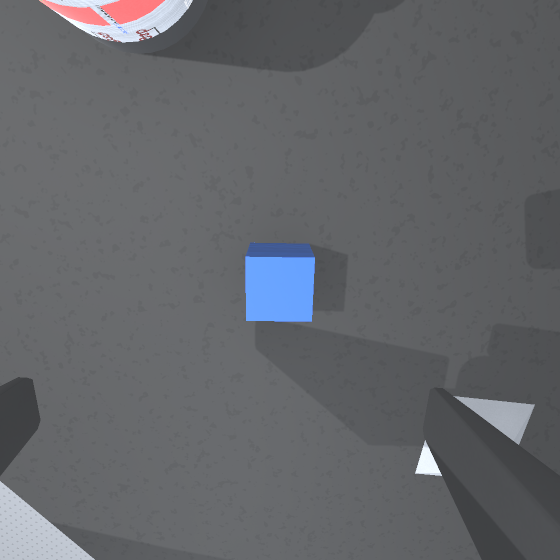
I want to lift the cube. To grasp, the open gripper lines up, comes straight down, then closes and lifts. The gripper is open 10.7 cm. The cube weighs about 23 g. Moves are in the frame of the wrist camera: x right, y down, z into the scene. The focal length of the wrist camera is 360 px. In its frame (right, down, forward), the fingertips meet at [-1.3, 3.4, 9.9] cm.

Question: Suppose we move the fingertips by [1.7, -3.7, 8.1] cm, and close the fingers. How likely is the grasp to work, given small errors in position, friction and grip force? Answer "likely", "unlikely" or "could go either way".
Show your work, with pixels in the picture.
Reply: Open fingertips: [181, 271] and [395, 277]
Their height above the table: 0.4 cm
Way in: clear.
The fingers overlap it by 2.5 cm from their tips.
Width at the pads: 2.9 cm
Once gripped, the pads press on it head-on.
Weight: about 23 g
Center of mass: [279, 280], 0.1 cm horizontally from the middle of where it's gripped
The pads can hold that.
Answer: likely

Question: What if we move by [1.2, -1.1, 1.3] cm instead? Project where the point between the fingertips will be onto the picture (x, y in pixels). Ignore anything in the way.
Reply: [276, 354]

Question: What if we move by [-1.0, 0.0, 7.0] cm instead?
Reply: [231, 353]
